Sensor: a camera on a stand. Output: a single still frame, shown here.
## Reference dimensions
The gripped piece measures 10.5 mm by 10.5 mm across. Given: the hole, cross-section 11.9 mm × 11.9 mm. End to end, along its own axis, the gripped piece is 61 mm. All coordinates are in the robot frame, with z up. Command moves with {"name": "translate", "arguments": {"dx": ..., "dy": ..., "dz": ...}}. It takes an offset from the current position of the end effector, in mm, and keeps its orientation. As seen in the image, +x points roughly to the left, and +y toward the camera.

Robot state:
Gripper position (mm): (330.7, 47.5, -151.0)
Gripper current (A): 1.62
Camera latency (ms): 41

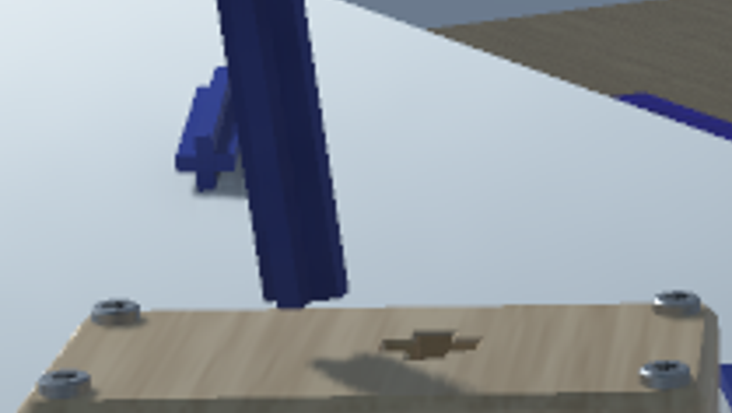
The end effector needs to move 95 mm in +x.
{"name": "translate", "arguments": {"dx": 95.0, "dy": 0.0, "dz": 0.0}}
